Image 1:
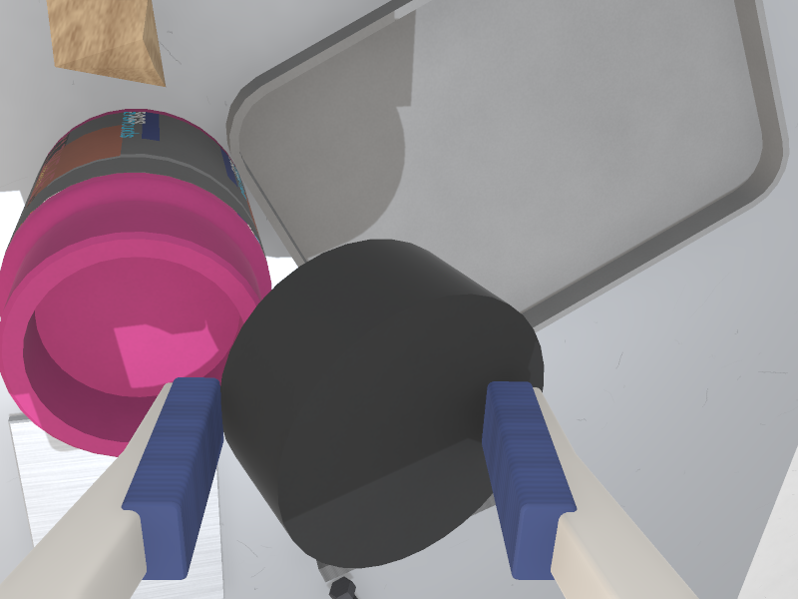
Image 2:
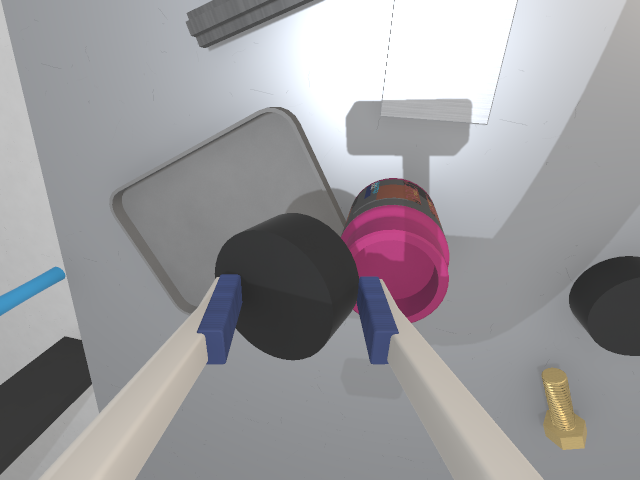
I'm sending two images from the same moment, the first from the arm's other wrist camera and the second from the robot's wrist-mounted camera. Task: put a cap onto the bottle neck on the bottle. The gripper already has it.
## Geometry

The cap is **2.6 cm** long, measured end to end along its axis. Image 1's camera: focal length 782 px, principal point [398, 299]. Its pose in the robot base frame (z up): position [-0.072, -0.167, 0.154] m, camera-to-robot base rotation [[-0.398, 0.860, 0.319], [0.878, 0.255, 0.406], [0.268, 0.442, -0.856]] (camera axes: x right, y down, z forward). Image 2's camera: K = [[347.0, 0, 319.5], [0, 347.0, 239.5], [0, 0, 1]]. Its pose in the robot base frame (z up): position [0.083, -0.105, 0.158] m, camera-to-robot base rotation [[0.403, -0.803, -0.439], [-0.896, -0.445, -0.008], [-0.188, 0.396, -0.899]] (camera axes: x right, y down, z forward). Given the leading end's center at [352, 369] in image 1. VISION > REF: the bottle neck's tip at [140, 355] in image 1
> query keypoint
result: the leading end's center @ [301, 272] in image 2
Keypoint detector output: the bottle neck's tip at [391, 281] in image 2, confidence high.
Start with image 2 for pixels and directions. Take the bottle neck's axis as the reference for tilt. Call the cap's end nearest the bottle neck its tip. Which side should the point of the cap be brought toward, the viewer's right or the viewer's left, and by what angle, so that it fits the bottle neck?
The viewer's left, 17°
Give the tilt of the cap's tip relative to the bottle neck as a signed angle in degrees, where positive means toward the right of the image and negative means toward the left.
+17°
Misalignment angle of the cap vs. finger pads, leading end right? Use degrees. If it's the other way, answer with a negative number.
30
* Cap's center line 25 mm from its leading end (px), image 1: [420, 435]
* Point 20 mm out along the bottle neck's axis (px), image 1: [138, 411]
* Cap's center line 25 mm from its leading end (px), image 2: [270, 297]
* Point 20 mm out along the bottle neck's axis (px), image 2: [391, 305]
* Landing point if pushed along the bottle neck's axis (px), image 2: [305, 264]
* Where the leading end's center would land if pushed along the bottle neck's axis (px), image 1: [343, 348]
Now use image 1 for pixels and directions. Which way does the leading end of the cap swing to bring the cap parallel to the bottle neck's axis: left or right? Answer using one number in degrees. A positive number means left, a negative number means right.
-17
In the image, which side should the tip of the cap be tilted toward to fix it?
Right
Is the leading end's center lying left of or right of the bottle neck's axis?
Right
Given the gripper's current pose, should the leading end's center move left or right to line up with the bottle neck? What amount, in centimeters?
Left, 4.12 cm
